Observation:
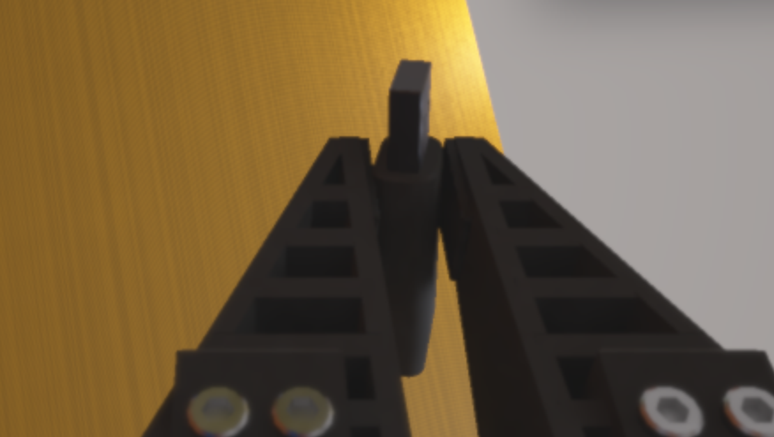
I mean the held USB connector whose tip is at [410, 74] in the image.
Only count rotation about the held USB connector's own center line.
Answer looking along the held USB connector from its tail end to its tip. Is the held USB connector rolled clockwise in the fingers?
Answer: No
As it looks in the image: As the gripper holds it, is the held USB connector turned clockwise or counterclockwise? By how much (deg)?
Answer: Clockwise, 15°
